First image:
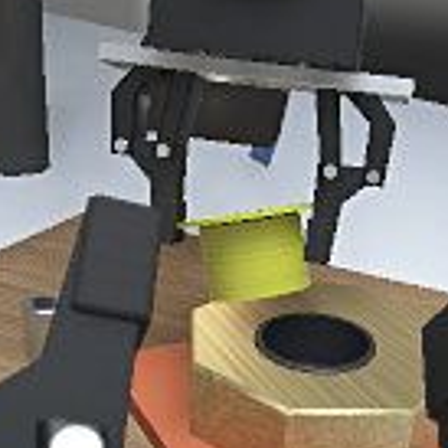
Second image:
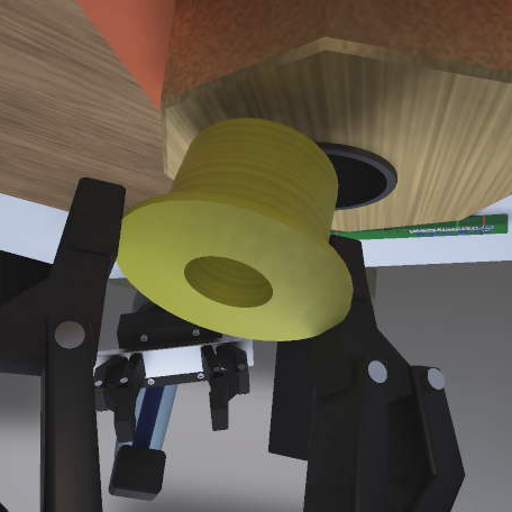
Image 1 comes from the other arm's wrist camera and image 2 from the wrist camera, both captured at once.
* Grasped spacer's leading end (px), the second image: (259, 181)
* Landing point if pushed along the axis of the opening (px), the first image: (259, 315)
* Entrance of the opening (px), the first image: (315, 339)
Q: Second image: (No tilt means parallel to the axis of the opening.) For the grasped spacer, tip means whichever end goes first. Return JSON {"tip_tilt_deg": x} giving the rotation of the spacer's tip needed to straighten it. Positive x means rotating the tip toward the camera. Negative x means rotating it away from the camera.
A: {"tip_tilt_deg": 20.7}
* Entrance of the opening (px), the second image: (315, 184)
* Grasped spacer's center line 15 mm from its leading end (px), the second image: (244, 229)
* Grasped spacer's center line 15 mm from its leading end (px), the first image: (254, 252)
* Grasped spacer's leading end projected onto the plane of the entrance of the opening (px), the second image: (263, 145)
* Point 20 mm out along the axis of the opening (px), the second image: (310, 250)
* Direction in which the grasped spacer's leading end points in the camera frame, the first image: [0.15, 0.97, 0.19]
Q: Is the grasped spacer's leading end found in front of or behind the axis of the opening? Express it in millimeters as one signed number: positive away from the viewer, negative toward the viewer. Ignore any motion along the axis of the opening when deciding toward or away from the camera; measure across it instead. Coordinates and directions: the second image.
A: -22.1
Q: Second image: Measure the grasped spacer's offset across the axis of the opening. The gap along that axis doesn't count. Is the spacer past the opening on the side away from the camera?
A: No
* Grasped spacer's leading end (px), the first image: (260, 292)
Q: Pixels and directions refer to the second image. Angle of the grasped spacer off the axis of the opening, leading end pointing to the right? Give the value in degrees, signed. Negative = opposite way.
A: 7.3
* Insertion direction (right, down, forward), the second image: [0.10, -0.97, 0.21]
